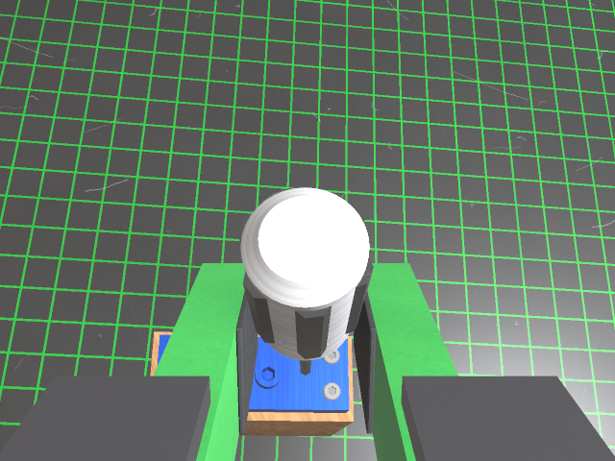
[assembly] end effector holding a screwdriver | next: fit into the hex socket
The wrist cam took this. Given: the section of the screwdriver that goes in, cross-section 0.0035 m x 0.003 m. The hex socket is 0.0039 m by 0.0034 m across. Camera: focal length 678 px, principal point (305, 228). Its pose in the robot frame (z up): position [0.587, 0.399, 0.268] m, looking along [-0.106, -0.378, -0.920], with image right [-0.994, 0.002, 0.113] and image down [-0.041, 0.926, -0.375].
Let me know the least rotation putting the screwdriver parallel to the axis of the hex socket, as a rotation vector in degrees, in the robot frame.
[-1, -7, 0]
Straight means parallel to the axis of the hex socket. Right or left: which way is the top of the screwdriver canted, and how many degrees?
Left, 7 degrees
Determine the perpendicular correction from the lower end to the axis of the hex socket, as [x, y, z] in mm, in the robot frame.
[11.1, 1.1, 0.0]
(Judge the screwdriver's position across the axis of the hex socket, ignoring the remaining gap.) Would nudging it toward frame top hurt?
Yes
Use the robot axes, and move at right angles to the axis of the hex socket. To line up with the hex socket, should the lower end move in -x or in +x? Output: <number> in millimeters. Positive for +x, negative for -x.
11.1
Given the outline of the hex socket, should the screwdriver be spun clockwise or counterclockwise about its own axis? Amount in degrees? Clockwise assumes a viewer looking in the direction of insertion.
0°
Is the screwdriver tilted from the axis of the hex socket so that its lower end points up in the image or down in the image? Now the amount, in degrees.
down, 1°
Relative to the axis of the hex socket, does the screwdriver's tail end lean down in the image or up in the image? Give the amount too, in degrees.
up, 1°
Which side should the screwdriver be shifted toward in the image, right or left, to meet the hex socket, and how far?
Left, 11.1 mm
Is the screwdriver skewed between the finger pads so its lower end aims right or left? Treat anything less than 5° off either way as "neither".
neither
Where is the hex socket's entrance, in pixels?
(268, 373)
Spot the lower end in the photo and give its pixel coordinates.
(305, 369)
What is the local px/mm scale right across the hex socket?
3.3
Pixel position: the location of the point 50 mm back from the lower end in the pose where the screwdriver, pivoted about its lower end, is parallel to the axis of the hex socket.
(329, 330)
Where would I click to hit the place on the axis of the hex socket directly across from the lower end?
(268, 372)
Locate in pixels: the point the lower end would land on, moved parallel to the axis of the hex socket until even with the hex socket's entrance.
(304, 370)
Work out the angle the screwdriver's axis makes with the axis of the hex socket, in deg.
7°
